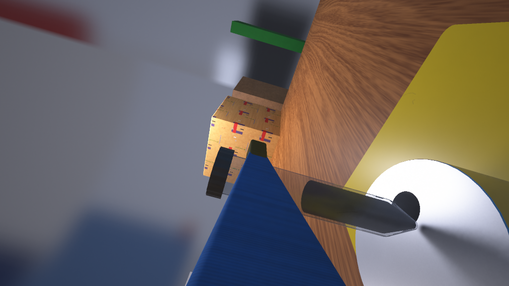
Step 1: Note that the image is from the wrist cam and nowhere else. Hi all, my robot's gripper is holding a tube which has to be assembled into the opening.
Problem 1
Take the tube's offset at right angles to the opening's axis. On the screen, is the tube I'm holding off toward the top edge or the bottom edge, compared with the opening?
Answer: bottom
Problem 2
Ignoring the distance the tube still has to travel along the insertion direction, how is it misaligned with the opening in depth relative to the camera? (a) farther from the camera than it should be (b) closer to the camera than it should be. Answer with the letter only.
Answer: b
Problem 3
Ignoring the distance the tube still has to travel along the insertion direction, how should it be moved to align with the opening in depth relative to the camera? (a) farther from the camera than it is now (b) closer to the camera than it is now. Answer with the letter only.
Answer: a
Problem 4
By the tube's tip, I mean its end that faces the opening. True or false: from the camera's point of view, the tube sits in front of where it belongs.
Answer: True
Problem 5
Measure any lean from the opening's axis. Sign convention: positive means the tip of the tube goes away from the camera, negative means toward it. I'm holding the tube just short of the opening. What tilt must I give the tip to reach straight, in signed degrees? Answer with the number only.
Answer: -3.5
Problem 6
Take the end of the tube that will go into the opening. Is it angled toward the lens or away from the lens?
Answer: Away from the lens
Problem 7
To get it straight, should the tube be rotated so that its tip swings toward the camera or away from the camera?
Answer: Toward the camera
